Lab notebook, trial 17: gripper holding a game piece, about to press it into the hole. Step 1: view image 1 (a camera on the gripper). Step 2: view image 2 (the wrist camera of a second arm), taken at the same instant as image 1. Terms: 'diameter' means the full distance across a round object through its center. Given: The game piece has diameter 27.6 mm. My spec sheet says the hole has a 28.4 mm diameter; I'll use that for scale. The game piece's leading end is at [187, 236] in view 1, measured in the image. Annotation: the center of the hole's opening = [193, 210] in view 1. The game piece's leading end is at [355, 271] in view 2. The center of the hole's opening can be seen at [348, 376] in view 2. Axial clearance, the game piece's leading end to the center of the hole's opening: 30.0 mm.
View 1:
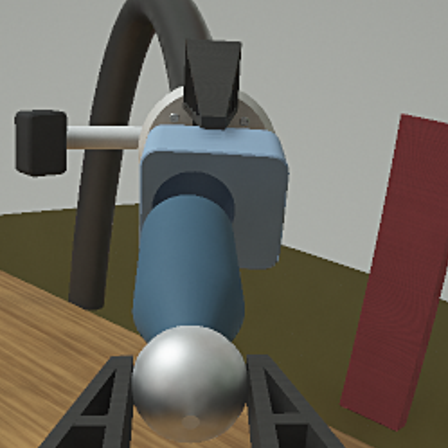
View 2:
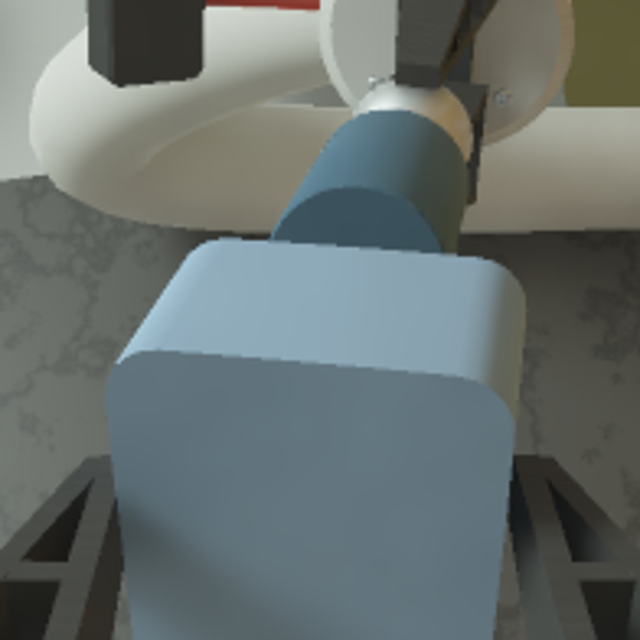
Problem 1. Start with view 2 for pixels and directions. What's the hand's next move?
Swing the game piece's rear end 2° toward the viewer, pivoting on its leading end. Shift the game piece 4 mm to the right. Then slide it straight in.
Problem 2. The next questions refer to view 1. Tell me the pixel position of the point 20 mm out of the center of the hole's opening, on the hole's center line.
[191, 234]
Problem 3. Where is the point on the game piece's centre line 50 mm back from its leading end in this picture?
[189, 325]
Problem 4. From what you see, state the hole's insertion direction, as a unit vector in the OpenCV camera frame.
[0.03, -0.60, 0.80]
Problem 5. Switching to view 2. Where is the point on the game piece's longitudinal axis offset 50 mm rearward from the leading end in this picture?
[397, 171]
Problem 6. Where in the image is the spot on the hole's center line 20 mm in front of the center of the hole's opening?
[371, 309]
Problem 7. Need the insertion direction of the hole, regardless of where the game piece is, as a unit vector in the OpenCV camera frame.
[-0.18, 0.58, -0.80]
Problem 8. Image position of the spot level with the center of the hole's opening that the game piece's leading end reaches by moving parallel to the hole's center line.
[319, 365]
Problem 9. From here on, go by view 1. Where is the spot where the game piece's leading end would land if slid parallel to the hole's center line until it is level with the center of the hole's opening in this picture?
[190, 199]
